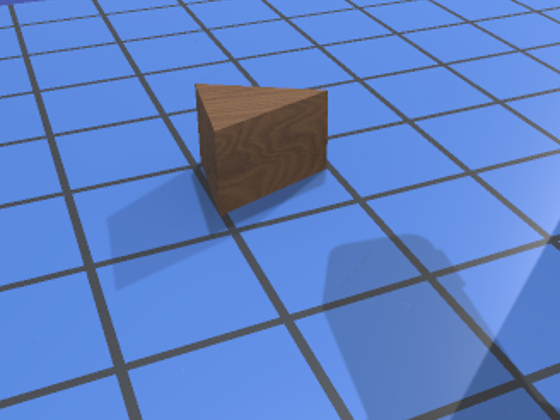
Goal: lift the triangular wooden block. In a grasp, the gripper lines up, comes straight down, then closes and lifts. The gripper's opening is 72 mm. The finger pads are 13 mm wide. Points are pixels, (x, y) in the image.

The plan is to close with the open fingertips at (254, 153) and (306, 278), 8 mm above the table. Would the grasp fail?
Yes.
